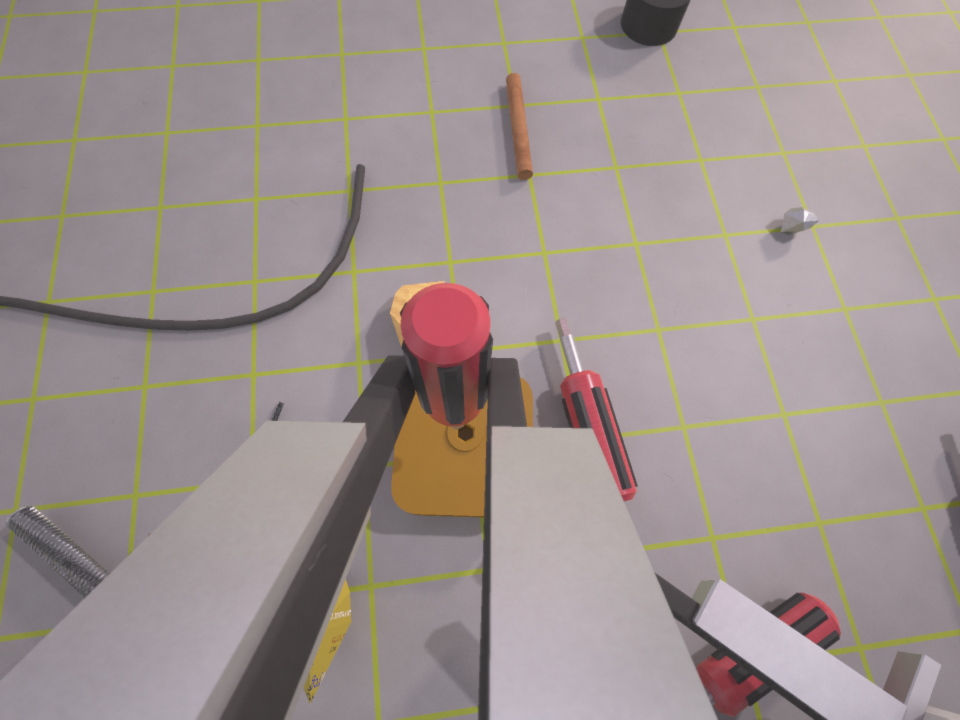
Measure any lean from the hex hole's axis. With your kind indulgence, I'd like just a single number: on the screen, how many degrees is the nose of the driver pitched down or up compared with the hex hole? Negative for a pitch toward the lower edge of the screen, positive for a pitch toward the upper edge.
-2°
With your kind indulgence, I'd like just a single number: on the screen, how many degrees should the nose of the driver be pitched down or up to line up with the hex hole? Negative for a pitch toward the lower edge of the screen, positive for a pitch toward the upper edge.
+2°
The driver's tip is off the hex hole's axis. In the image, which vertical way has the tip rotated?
Down
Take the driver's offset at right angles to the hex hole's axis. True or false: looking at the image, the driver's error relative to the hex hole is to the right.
False
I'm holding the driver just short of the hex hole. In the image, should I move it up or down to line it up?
up
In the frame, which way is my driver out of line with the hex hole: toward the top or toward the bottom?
bottom
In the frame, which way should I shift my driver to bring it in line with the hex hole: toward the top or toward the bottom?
top
